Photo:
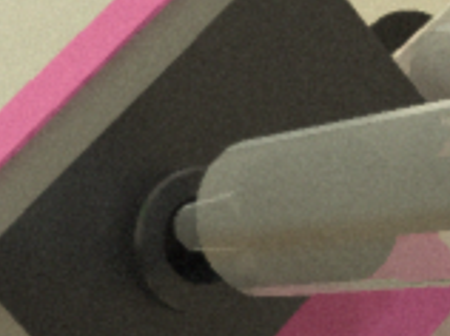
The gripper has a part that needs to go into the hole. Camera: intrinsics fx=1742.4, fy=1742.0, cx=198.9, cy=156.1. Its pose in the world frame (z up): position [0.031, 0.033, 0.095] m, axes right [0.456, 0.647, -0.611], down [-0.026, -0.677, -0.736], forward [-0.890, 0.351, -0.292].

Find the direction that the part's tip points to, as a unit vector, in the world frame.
[-0.99, -0.11, 0.00]
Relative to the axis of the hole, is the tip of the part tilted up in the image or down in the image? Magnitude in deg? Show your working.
Tip at [194, 226]
30 mm back along its center line: [384, 201]
If it were straight, that would be at [360, 230]
The difference has a component of 29.7 px up in the image
At about 12.15 px/mm, that's 29.7 / 12.15 = 2.4 mm
Its back end leans asin(2.4 / 30) = 5° that way, so its tip points down in the image
=> 5° down
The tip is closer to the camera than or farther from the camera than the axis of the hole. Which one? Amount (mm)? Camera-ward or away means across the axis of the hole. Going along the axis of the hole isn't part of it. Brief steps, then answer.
Tip at [194, 226], hole at [203, 240]
Gap along the axis ≈ 2.1 mm
Pushed straight in, it lands at [184, 226]
Its miss has a component of 19.1 px closer to the camera
Scale that way ≈ 9.04 px/mm
Offset = 19.1 / 9.04 = 2.1 mm
=> 2.1 mm closer
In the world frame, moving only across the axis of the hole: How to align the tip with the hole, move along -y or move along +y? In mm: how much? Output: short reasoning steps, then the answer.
Move down in the image ≈ 1.3 mm, along [0.00, -0.71, -0.70]
Move farther from the camera ≈ 2.1 mm, along [0.00, 0.70, -0.71]
y: 1.3 × -0.71 + 2.1 × 0.7 = 0.5 mm
=> 0.5 mm +y
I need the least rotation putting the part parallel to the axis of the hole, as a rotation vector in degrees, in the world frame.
[0, 0, -7]
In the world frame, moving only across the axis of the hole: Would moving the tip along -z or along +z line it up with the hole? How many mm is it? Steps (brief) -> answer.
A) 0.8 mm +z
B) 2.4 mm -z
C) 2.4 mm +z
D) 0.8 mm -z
Move down in the image ≈ 1.3 mm, along [0.00, -0.71, -0.70]
Move farther from the camera ≈ 2.1 mm, along [0.00, 0.70, -0.71]
z: 1.3 × -0.7 + 2.1 × -0.71 = -2.4 mm
=> B
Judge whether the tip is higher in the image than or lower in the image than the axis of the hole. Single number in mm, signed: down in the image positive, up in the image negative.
-1.3
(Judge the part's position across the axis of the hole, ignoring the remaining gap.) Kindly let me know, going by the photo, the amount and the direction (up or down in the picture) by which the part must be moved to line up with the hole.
Down, 1.3 mm
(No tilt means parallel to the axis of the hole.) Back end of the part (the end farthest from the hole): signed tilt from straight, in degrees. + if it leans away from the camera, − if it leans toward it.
5°
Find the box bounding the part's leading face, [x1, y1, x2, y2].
[174, 203, 213, 249]
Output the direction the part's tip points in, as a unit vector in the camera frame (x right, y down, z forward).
[-0.53, 0.10, 0.84]
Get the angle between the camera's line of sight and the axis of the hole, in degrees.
27
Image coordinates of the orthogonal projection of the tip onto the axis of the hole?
[213, 240]
